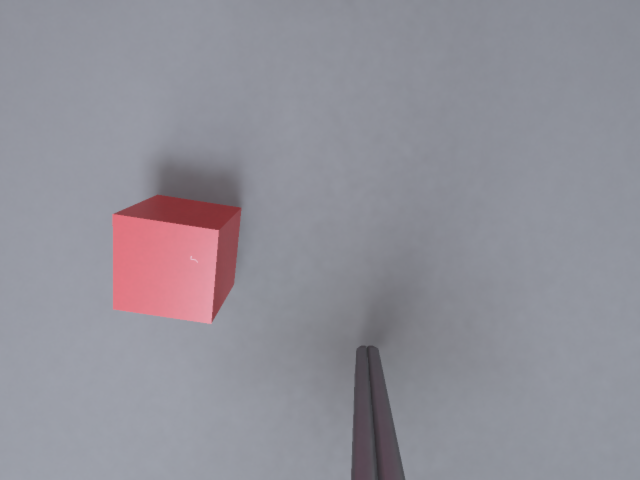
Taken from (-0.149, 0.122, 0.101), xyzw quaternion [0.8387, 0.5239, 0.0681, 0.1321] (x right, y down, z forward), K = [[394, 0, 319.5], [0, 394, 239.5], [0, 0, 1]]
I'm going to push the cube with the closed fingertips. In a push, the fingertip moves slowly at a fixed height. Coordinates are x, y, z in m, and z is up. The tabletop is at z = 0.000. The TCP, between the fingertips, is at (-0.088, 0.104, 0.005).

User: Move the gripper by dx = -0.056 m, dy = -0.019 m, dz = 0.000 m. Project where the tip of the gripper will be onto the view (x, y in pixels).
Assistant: (206, 208)

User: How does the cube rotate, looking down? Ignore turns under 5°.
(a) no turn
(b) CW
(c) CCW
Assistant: c
